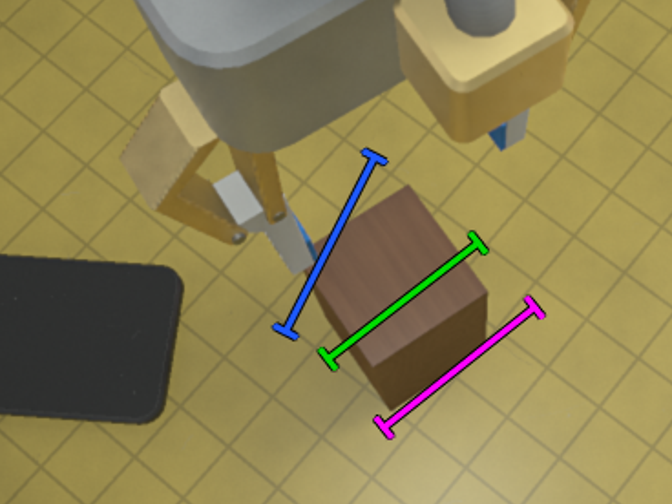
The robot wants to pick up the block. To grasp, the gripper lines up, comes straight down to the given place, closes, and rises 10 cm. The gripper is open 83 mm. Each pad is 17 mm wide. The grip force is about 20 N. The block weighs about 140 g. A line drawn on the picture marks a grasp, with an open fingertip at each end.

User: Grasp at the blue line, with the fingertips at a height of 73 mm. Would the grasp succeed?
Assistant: No
